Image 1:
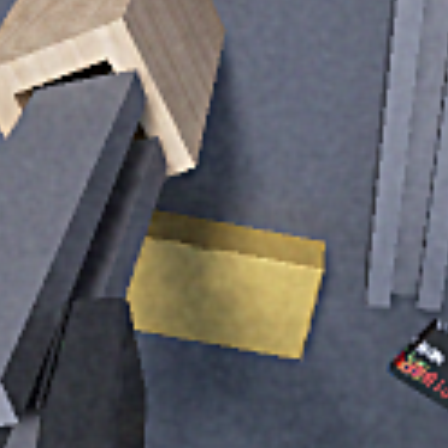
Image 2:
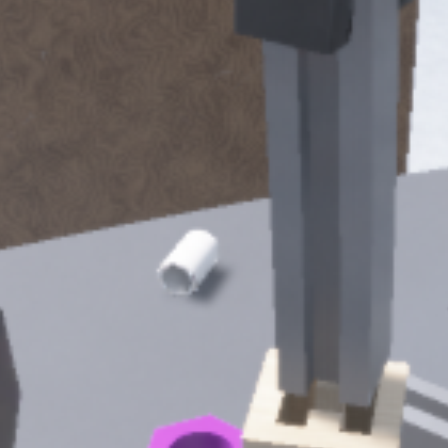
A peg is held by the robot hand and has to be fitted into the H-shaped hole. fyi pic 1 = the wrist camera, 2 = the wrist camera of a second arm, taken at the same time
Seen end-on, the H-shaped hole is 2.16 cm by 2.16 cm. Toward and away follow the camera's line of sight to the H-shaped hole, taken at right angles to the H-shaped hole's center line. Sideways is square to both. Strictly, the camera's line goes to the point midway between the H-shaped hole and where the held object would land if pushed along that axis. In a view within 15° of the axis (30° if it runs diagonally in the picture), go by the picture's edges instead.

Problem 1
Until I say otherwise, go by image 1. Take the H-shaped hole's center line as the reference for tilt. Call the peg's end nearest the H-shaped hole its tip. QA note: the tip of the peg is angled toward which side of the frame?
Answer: Right
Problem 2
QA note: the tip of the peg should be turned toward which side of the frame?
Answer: Left
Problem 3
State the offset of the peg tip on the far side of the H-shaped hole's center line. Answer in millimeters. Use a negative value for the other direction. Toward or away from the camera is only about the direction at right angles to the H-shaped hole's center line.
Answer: -2.9
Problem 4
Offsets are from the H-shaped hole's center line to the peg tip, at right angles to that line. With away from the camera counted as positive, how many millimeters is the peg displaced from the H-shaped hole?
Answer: -2.9 mm
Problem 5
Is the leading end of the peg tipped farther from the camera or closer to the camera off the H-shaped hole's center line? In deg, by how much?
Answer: farther, 2 degrees
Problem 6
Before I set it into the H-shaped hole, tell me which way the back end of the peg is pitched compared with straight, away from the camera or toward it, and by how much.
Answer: Toward the camera by 2°
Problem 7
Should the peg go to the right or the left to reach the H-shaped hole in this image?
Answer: The left
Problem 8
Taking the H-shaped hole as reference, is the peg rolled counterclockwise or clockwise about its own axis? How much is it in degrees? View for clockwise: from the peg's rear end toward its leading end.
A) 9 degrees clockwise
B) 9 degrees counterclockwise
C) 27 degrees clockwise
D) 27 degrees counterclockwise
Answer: A
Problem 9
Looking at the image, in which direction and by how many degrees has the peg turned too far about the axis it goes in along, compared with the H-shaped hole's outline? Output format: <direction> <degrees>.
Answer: clockwise 9
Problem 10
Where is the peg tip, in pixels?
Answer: [103, 128]
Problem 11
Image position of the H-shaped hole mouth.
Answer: [84, 123]
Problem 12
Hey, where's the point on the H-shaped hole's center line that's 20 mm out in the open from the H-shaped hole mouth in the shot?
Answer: [67, 167]
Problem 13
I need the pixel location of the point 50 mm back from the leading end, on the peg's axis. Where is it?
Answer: [50, 244]
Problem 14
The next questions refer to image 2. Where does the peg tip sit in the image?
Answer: [335, 372]
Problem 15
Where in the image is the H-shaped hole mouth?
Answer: [329, 399]
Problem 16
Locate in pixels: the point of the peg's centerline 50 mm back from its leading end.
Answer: [334, 177]
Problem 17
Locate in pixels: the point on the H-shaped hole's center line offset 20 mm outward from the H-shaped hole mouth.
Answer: [333, 328]
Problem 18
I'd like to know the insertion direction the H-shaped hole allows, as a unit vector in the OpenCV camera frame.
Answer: [0.01, 0.79, 0.62]
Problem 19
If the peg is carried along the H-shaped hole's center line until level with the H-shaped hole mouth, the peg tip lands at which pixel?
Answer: [334, 387]
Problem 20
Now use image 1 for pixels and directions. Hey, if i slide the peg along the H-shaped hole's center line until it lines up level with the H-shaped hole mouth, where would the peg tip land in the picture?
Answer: [106, 118]
